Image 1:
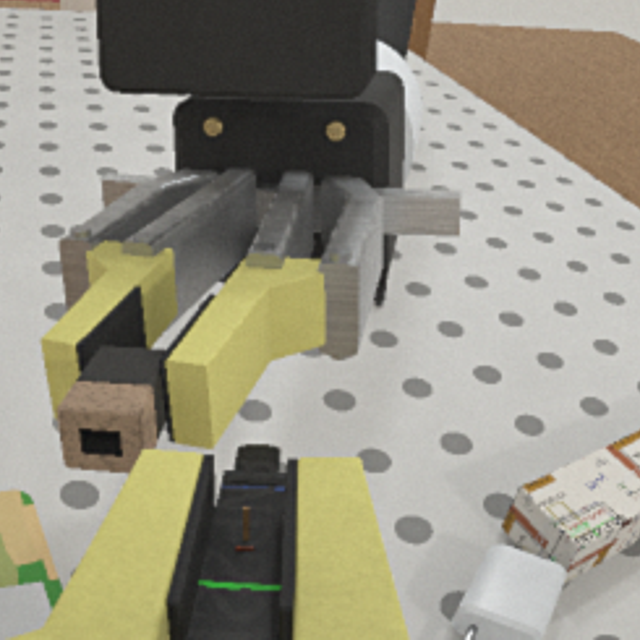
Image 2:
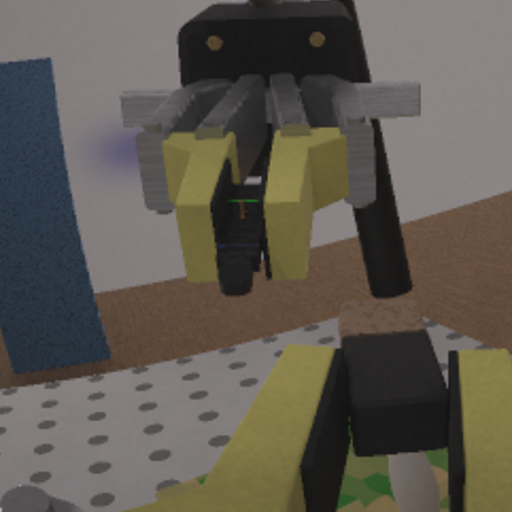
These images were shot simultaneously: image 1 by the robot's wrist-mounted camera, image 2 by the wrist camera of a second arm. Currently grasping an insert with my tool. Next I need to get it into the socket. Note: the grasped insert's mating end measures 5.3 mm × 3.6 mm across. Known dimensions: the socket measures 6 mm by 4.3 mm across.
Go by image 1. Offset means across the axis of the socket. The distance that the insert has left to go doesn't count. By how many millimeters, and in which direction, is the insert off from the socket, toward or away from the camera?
10 mm toward the camera

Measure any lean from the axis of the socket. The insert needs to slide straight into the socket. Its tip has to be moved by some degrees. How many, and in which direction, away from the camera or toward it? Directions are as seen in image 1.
2 degrees, toward the camera.

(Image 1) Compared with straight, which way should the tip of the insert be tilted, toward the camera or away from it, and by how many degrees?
Toward the camera, 2°

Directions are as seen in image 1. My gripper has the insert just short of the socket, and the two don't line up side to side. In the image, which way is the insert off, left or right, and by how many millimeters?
Right, 20 mm
